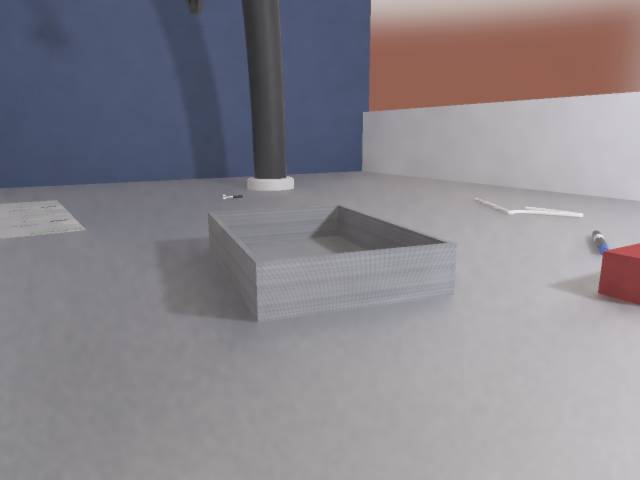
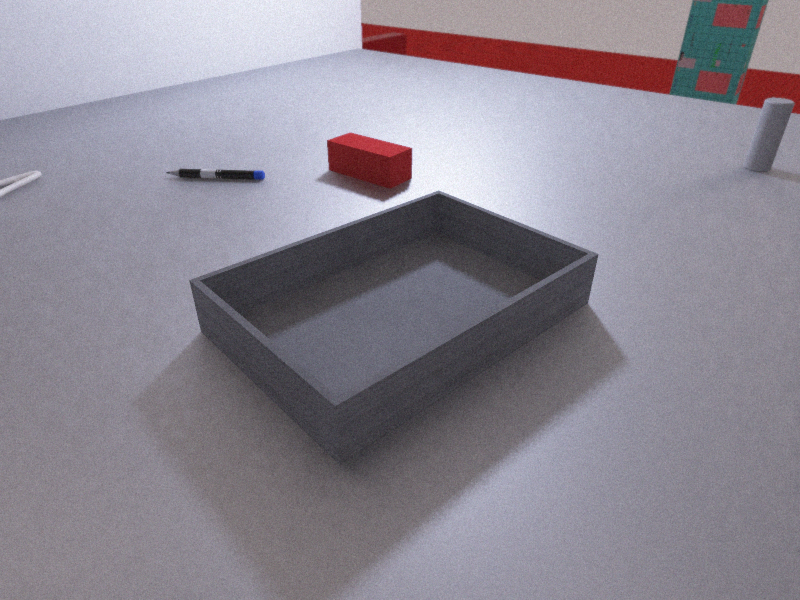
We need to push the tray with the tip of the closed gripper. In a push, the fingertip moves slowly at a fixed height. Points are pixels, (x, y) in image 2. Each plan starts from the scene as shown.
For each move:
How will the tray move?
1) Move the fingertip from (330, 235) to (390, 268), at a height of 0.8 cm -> It slides, and turns clockwise by about 10° (seen from above).
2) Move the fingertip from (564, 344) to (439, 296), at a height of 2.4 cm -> It slides along with almost no turn.
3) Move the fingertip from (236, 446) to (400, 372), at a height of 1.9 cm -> It slides, and turns counterclockwise by about 15° (seen from above).
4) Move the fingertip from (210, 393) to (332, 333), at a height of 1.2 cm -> It slides along with almost no turn.
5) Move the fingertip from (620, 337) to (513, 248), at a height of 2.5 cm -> It slides, and turns counterclockwise by about 25° (seen from above).
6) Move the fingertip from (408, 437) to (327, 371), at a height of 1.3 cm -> It slides, and turns clockwise by about 20° (seen from above).
